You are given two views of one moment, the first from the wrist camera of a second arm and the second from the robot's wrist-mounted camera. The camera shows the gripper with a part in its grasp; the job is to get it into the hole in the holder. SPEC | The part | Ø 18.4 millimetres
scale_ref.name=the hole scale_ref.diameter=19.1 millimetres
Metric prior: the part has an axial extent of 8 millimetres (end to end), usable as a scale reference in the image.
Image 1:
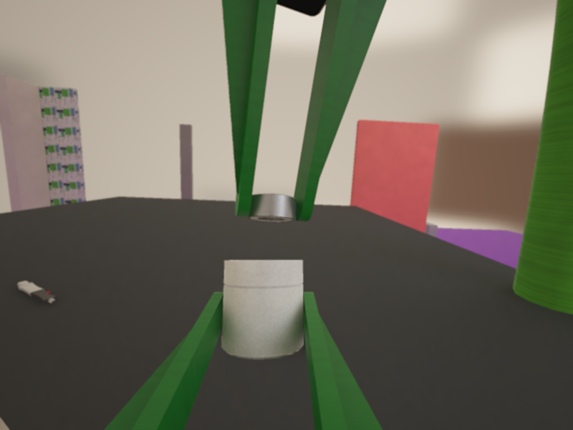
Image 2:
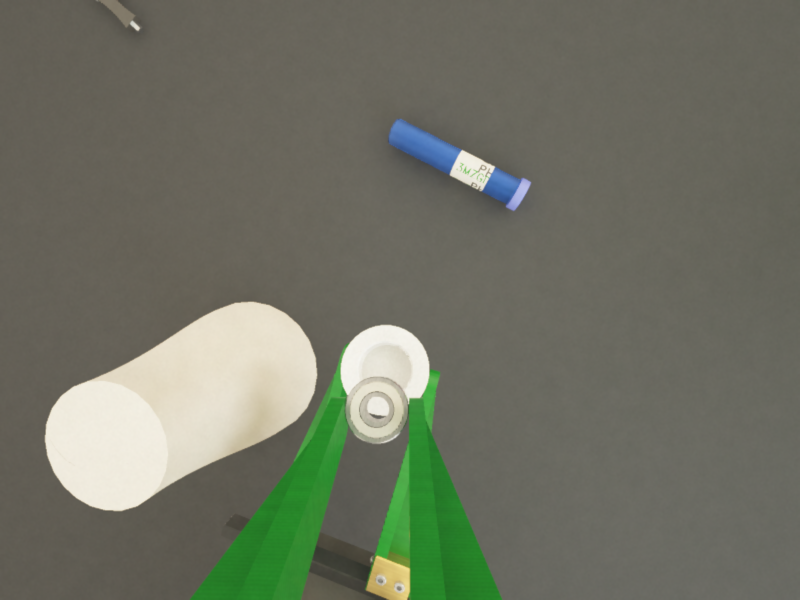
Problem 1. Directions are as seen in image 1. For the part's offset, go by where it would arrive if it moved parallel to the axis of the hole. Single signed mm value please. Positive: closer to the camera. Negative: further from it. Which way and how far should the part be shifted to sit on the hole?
-12.1

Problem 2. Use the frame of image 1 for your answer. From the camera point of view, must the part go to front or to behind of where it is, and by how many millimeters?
To behind, 12.1 mm

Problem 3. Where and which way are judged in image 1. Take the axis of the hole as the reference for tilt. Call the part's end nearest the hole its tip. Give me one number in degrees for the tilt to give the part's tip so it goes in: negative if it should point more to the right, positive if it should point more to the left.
-2°

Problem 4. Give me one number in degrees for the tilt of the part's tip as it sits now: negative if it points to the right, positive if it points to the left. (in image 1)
+2°

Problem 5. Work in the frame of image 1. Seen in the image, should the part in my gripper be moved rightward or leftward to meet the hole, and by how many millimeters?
Leftward, 2.6 mm

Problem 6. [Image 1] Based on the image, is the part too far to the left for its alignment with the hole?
No

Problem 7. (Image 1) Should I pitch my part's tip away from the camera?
No.

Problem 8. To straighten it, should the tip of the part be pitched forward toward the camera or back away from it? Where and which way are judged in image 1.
The tip should be pitched forward toward the camera.
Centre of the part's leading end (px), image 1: [271, 219]
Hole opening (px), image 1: [264, 260]
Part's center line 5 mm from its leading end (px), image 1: [271, 205]
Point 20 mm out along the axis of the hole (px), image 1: [264, 212]
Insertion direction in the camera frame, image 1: [0.00, 0.98, -0.18]
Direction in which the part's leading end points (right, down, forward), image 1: [-0.04, 0.99, -0.14]
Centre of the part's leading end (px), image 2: [378, 407]
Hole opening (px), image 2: [384, 369]
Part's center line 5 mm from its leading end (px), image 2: [377, 408]
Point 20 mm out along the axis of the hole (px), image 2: [378, 364]
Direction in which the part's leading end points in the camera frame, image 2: [0.02, 0.21, 0.98]
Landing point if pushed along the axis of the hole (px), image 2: [383, 405]
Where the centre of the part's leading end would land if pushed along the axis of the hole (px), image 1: [270, 260]
